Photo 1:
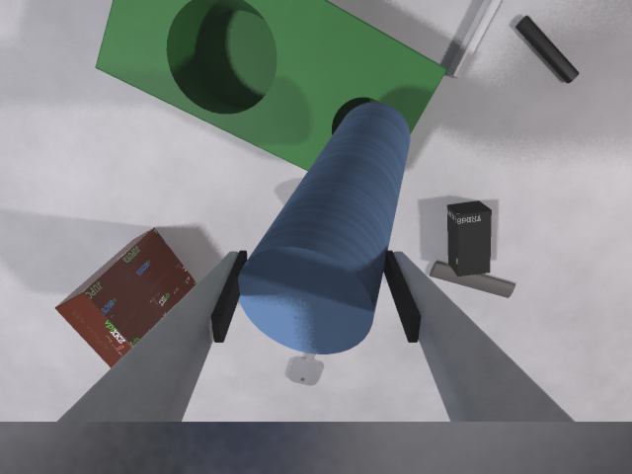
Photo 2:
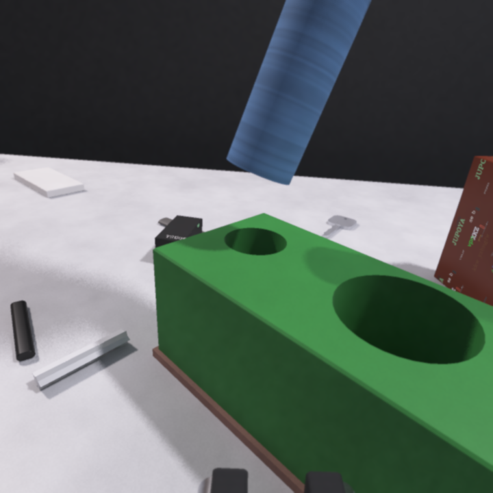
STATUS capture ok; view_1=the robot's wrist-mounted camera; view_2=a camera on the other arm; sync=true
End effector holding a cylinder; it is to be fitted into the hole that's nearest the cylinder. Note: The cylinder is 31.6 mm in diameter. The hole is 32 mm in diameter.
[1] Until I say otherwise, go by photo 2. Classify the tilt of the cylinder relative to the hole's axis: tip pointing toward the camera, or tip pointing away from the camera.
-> Toward
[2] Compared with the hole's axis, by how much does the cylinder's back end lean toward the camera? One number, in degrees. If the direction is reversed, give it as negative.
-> -7.8
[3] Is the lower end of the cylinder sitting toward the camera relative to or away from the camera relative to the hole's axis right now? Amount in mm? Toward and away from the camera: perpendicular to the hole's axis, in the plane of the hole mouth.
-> Away, 0.3 mm
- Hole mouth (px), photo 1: (361, 129)
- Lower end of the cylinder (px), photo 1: (373, 138)
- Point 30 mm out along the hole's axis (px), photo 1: (369, 137)
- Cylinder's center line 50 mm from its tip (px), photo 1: (352, 189)
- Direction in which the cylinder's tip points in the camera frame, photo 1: [0.26, -0.54, 0.80]
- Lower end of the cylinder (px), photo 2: (258, 171)
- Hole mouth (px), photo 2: (255, 240)
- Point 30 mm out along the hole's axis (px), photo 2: (260, 183)
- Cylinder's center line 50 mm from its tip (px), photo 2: (303, 59)
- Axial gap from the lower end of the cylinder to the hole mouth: 35.6 mm
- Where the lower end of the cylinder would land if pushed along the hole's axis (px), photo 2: (253, 240)
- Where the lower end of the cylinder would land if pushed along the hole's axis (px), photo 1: (364, 129)
